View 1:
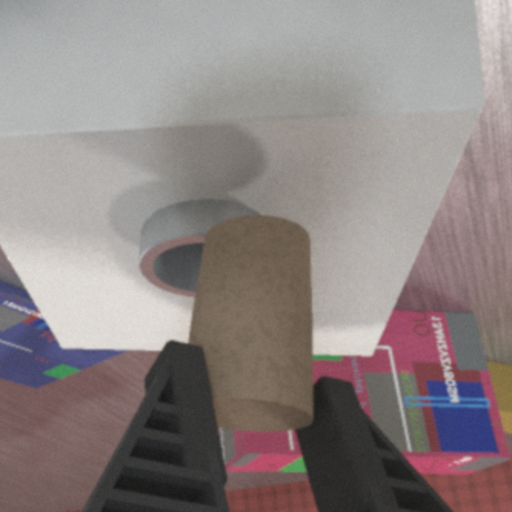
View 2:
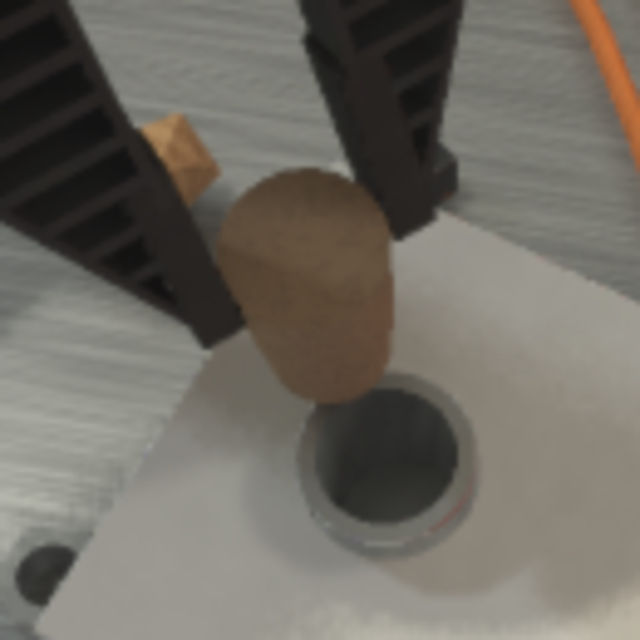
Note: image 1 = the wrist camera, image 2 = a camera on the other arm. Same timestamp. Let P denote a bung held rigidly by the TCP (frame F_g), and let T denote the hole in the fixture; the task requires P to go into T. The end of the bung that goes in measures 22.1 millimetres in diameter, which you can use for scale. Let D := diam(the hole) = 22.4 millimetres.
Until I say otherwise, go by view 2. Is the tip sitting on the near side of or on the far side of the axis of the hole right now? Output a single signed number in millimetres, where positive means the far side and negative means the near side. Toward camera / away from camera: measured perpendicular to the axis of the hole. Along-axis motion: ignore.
+19.4
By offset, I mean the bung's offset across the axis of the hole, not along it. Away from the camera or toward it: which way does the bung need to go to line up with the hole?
toward
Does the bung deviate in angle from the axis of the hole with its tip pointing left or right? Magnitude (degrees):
1° left
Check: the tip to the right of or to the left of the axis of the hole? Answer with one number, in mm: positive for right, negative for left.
-3.7
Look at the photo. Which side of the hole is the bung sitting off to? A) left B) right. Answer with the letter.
A
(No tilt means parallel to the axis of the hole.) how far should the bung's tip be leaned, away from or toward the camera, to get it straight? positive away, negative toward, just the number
-3°
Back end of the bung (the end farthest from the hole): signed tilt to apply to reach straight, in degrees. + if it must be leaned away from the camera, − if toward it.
3°
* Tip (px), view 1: (256, 241)
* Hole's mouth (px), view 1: (203, 269)
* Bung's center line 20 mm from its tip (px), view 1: (249, 337)
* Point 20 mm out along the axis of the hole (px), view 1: (198, 353)
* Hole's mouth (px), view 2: (385, 455)
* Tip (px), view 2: (329, 344)
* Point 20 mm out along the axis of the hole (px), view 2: (373, 407)
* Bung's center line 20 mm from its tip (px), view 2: (316, 293)
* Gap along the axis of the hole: 2.8 mm
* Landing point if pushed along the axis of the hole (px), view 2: (332, 352)
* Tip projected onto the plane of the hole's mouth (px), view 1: (257, 228)
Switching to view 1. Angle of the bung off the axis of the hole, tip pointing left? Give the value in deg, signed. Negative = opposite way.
-2
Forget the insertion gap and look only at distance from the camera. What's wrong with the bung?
Too close to the camera.
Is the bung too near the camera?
Yes
